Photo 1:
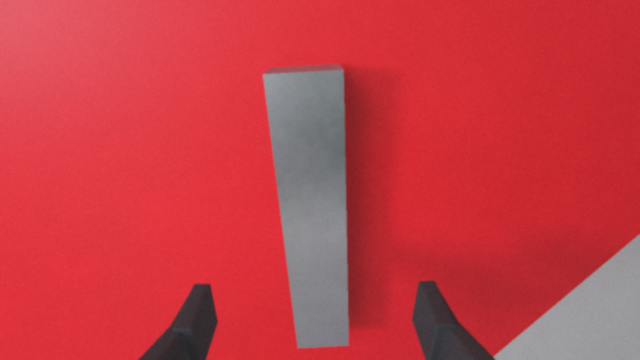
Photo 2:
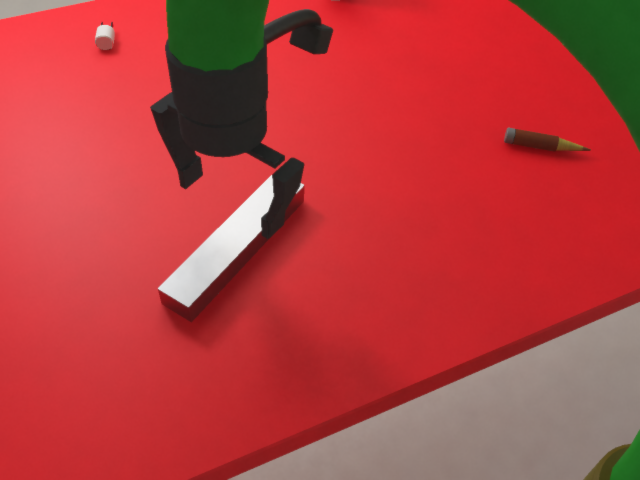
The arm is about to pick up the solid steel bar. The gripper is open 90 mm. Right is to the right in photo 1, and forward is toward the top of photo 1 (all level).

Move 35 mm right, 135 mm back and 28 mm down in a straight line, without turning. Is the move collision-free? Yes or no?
Yes
